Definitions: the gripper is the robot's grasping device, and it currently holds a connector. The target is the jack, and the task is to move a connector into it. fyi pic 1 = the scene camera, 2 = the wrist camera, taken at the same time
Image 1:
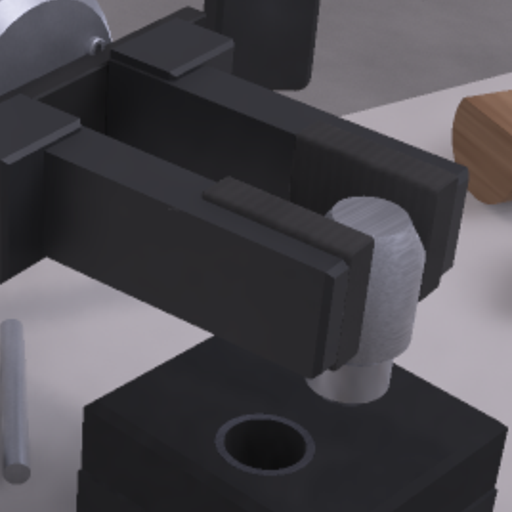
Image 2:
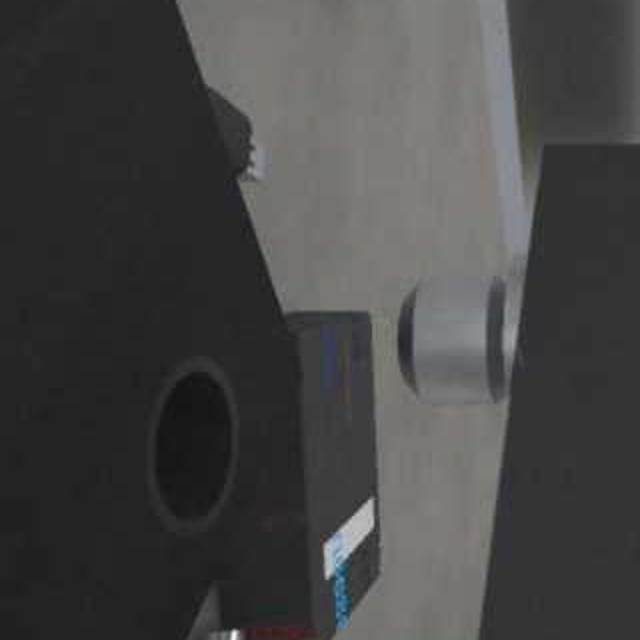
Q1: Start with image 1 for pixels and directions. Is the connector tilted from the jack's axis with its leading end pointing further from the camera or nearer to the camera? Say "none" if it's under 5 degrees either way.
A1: none
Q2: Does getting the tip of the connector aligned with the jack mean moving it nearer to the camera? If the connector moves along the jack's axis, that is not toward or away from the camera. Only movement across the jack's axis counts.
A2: no
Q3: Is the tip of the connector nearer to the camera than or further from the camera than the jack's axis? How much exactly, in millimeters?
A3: nearer, 8 mm
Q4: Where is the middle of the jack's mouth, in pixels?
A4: [265, 444]
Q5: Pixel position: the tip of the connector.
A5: [345, 388]
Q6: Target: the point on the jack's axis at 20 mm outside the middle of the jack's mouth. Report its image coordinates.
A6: [274, 366]
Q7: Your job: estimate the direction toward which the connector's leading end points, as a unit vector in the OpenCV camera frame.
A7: [-0.11, 0.79, 0.60]
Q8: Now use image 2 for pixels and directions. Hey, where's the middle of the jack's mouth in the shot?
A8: [196, 445]
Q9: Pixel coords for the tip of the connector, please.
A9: [410, 340]
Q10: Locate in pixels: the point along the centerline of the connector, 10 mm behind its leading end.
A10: [486, 340]
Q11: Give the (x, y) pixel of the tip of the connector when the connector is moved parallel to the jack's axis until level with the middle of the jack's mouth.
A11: [240, 340]
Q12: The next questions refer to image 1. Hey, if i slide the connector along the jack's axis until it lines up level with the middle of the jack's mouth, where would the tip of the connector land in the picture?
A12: [332, 475]
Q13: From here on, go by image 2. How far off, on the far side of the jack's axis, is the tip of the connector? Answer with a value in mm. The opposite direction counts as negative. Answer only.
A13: 10
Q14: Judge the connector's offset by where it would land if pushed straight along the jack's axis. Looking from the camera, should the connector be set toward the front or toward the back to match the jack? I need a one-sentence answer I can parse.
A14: It should be set toward the front.
